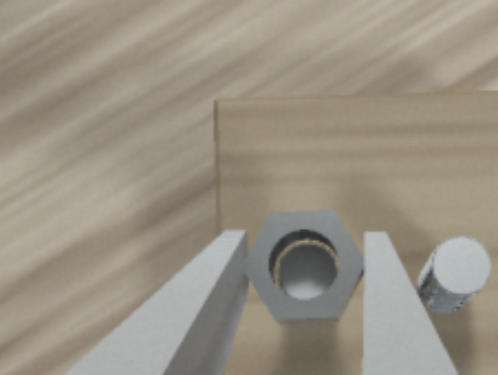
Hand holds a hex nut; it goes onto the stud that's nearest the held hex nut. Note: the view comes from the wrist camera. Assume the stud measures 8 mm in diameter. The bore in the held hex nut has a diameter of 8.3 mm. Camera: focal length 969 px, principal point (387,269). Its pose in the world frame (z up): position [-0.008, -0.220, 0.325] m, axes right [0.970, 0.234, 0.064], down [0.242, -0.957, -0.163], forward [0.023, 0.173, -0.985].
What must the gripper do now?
Swing the hex nut's rear end 2° right, pivoting on its bottom. Then slide it straight on.
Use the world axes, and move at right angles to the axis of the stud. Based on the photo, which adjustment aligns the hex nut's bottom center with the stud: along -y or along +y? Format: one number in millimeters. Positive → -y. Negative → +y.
-0.1
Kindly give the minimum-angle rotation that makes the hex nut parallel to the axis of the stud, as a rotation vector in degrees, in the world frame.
[-1, 2, 0]
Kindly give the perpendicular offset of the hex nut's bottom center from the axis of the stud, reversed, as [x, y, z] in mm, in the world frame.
[0.0, 0.1, 0.0]
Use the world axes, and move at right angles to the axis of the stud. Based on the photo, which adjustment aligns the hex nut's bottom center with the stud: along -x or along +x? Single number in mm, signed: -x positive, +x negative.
0.0
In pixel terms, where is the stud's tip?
(308,272)
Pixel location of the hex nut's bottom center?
(307,272)
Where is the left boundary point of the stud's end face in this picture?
(277,271)
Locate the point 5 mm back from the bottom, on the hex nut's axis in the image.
(304,266)
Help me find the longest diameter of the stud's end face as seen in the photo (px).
61
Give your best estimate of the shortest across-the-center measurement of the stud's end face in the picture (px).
60
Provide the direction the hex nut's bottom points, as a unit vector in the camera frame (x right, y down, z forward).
[-0.02, 0.15, 0.99]
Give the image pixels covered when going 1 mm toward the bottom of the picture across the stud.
7.9
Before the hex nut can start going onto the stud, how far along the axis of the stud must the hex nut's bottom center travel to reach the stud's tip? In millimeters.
Unclear when looking along the axis: about 0 to 7 mm. A look from the side would settle it.
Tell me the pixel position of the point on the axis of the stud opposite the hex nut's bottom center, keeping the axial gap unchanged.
(307,271)
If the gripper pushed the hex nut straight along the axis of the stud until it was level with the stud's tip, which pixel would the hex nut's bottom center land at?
(307,273)
